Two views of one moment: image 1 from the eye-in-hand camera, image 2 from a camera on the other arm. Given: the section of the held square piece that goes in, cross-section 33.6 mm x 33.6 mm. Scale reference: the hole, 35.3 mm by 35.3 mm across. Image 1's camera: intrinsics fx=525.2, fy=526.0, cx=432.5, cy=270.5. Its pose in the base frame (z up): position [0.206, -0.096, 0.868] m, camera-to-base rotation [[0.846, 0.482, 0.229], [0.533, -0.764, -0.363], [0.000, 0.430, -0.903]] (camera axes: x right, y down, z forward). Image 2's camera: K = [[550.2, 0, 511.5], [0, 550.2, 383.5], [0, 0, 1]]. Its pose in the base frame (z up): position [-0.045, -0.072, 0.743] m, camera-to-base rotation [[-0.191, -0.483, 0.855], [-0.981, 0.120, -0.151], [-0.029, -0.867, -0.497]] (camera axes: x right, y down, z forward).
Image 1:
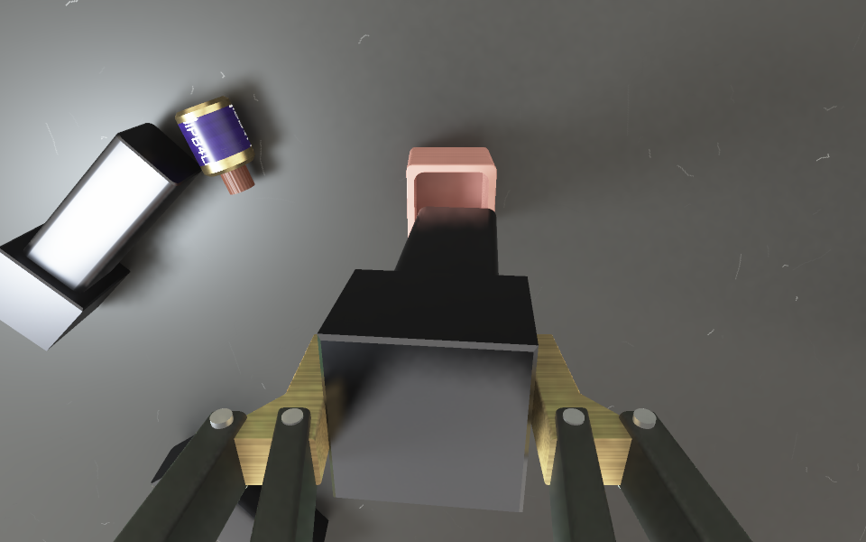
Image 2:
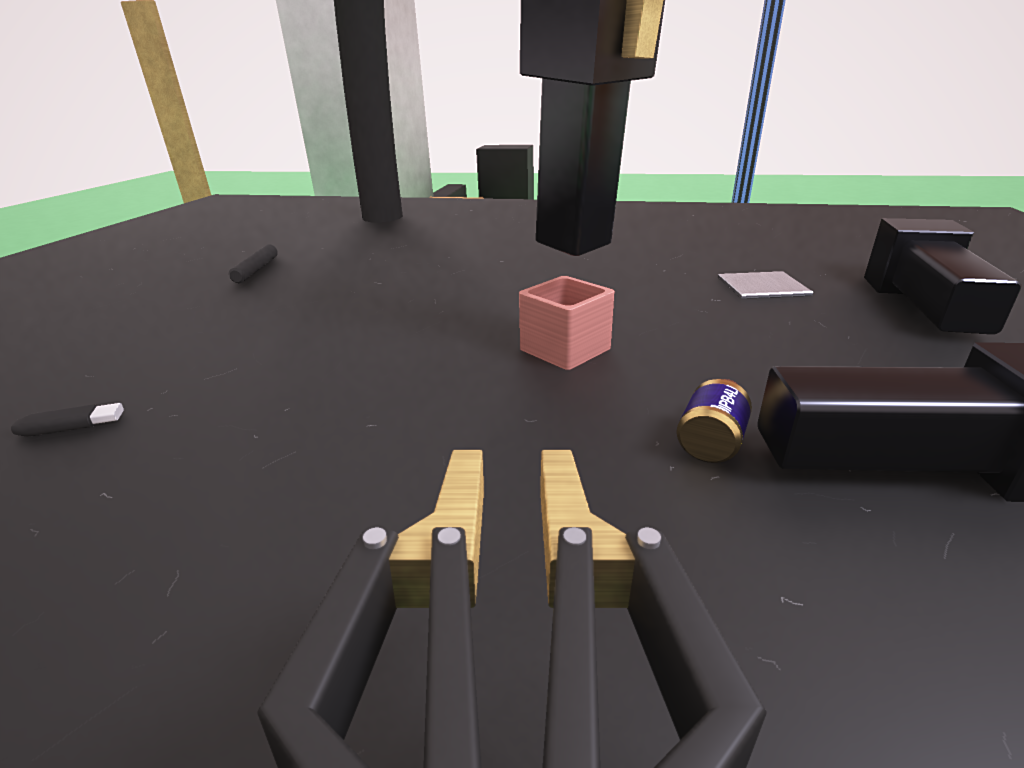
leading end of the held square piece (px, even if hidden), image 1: [456, 243]
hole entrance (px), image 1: [451, 208]
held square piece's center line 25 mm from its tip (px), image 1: [452, 265]
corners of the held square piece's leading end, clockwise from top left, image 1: [420, 207], [494, 209], [491, 278], [420, 275]
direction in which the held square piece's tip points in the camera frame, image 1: [0.10, -0.40, 0.91]
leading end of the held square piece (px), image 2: [573, 242]
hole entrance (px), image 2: [566, 291]
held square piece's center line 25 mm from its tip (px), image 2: [576, 198]
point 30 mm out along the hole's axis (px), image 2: [567, 241]
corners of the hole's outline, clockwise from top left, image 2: [524, 291], [564, 277], [608, 290], [568, 306]
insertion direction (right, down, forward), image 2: [0.03, 0.87, 0.50]
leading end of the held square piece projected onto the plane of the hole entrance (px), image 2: [572, 287]
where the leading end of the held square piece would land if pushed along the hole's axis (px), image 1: [454, 221]
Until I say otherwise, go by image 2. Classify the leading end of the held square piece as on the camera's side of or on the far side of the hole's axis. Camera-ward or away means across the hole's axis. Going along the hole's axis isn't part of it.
far side
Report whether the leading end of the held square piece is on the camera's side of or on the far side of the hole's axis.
far side
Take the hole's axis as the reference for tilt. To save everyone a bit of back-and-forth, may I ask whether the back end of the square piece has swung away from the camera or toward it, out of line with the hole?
Toward
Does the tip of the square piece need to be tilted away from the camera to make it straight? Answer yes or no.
no
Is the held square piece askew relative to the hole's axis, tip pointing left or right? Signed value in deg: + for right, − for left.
-3
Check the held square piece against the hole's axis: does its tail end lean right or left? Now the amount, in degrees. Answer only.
right, 3°
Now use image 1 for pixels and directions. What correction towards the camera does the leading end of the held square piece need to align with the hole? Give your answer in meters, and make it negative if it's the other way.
0.007
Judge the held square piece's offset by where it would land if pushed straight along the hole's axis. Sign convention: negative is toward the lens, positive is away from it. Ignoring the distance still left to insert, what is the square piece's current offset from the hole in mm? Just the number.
7
